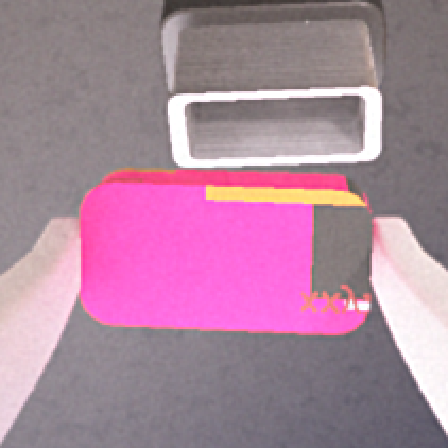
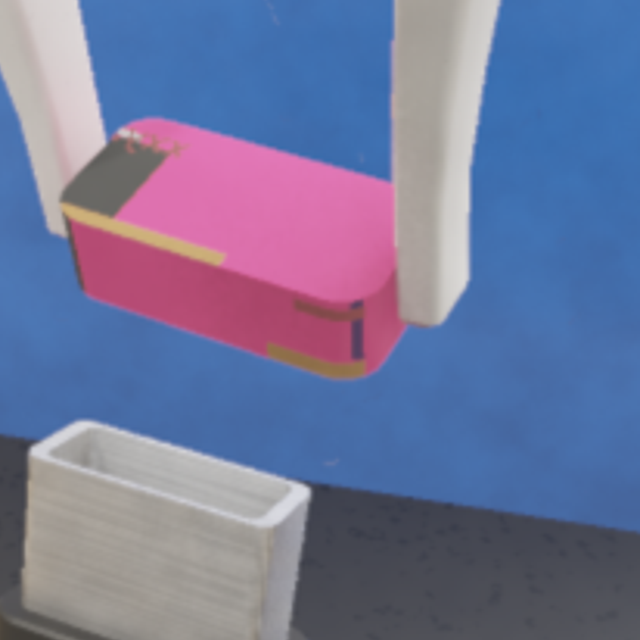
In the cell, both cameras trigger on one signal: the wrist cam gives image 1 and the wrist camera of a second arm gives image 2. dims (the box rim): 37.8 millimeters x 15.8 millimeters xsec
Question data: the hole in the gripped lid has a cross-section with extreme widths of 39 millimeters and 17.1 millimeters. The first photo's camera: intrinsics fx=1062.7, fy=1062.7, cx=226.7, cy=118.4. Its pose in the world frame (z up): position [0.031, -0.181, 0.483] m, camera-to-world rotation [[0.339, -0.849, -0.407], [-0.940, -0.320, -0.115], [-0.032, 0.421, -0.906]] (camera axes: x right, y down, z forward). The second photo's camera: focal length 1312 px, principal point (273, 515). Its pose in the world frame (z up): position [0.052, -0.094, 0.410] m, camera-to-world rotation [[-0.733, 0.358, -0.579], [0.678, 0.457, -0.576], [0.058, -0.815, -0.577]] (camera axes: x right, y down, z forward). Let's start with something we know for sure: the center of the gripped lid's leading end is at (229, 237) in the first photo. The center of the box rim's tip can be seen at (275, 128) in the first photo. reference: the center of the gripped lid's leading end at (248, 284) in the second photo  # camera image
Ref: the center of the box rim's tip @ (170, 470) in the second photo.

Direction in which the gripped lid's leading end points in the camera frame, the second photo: [0.05, 0.62, 0.78]
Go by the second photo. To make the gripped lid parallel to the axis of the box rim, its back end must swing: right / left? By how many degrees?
9.9° right
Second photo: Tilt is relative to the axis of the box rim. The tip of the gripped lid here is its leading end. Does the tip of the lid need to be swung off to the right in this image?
No.
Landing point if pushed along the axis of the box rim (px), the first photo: (232, 134)
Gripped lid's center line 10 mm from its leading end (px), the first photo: (225, 253)
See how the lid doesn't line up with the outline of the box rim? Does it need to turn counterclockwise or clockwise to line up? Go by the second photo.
counterclockwise
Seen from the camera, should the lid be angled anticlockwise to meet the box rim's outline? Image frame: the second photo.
Yes
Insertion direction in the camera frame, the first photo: [0.02, -0.57, 0.82]
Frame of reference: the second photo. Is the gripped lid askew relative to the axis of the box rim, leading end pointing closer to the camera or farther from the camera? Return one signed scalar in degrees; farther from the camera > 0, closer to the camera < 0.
26.0
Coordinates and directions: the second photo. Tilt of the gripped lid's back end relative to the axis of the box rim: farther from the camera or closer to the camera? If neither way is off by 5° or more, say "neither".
Closer
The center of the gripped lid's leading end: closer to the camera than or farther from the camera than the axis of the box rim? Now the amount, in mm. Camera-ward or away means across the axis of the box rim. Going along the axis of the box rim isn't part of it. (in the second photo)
2 mm closer
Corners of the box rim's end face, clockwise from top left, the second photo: (23, 452), (82, 419), (314, 488), (270, 529)
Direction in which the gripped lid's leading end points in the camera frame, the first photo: [0.06, -0.13, 0.99]
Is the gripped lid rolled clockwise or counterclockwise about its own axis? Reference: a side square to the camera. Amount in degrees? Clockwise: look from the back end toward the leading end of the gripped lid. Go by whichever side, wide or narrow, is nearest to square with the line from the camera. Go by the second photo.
32.1° clockwise
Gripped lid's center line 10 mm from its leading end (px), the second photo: (242, 223)
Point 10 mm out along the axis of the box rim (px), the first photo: (276, 161)
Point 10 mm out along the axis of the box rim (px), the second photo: (176, 404)
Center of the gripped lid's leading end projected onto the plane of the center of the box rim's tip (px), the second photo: (223, 483)
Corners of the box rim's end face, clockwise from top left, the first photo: (168, 96), (380, 87), (378, 158), (176, 166)
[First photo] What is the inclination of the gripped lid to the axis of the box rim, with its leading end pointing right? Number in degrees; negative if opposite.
2.2
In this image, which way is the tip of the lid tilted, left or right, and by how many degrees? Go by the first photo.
Right, 2.2 degrees
